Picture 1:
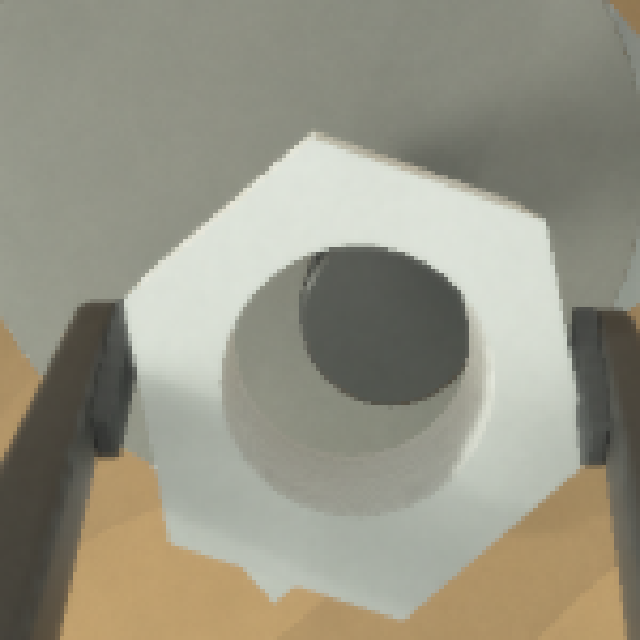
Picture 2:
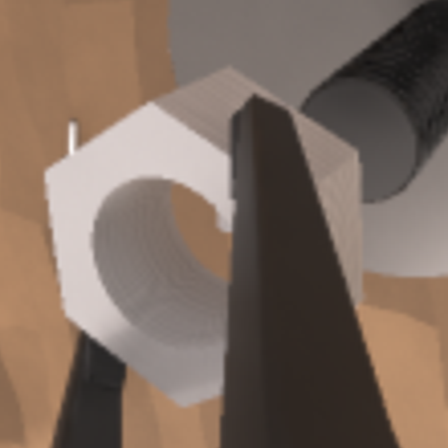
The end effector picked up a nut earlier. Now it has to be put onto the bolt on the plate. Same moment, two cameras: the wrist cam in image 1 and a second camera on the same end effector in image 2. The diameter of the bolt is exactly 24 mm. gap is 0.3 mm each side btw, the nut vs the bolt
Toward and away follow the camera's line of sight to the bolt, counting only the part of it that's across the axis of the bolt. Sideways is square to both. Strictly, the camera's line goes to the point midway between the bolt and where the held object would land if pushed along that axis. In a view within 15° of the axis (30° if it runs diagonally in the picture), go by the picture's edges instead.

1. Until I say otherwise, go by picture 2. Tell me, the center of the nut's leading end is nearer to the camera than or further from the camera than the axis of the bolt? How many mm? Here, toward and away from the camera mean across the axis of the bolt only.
4.8 mm further

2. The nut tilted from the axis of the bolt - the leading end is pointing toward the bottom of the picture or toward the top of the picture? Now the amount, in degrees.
4 degrees down

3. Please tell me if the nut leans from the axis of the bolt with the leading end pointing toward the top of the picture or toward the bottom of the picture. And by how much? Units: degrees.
4 degrees down
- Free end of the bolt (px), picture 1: (390, 319)
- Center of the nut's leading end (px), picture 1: (352, 339)
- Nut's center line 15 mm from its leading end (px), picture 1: (356, 369)
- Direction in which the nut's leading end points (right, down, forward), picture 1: [-0.05, -0.03, 1.00]
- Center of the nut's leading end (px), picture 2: (241, 212)
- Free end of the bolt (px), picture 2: (355, 143)
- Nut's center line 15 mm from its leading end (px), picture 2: (188, 250)
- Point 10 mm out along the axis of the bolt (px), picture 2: (334, 165)
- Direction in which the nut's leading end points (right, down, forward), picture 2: [0.52, -0.24, 0.82]
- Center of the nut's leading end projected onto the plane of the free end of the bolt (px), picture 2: (319, 140)
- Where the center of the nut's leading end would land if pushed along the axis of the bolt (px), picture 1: (356, 279)
